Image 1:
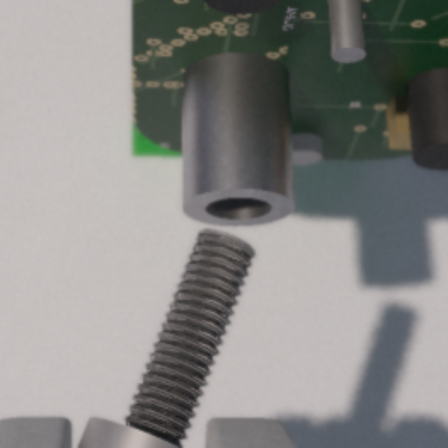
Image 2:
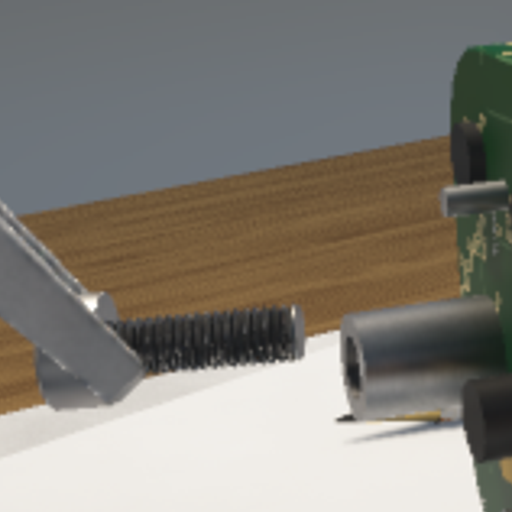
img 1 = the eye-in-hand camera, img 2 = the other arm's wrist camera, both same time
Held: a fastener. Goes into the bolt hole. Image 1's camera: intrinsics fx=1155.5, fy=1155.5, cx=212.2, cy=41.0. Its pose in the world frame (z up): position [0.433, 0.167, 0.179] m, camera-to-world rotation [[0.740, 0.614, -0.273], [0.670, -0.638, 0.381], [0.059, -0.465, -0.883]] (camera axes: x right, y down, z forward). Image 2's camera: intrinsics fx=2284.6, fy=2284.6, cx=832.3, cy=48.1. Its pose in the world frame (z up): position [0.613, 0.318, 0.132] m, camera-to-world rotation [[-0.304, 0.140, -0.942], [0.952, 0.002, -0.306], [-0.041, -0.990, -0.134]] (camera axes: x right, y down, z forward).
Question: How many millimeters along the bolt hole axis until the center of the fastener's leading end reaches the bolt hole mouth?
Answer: 5 mm

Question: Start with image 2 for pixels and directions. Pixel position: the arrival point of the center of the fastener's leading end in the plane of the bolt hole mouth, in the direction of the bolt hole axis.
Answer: [346, 325]

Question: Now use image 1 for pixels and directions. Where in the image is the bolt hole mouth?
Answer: [238, 208]

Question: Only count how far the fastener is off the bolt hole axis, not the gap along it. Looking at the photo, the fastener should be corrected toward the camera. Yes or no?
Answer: No

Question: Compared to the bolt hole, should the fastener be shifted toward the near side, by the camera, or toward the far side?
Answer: Toward the far side, 4 mm.

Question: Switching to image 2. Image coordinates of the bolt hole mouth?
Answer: [352, 368]

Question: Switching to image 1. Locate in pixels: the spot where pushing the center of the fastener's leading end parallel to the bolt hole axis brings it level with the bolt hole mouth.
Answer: [226, 194]

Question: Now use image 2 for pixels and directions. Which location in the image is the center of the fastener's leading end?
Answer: [300, 332]

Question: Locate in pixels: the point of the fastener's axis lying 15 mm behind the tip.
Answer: [149, 345]

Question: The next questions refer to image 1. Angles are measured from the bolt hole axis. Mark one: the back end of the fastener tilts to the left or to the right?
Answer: left

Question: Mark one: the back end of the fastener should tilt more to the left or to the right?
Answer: right

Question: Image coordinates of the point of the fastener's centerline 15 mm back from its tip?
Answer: [167, 397]

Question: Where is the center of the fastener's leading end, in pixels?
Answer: [227, 241]

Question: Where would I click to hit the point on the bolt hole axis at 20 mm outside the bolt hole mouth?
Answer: [242, 420]

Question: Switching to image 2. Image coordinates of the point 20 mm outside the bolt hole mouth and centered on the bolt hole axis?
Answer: [149, 399]

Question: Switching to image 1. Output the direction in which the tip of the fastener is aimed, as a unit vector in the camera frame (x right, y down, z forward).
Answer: [0.35, -0.83, 0.43]

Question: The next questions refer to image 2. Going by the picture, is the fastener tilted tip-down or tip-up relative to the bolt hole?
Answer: tip-down

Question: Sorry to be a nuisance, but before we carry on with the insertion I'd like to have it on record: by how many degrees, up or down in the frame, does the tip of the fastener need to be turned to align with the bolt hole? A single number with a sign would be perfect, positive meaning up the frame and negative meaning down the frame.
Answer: +3.5°

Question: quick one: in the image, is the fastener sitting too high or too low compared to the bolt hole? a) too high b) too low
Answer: a

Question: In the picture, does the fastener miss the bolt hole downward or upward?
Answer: It misses upward in the picture.

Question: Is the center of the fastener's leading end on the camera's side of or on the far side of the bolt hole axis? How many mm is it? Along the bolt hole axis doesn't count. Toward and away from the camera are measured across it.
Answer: 0 mm
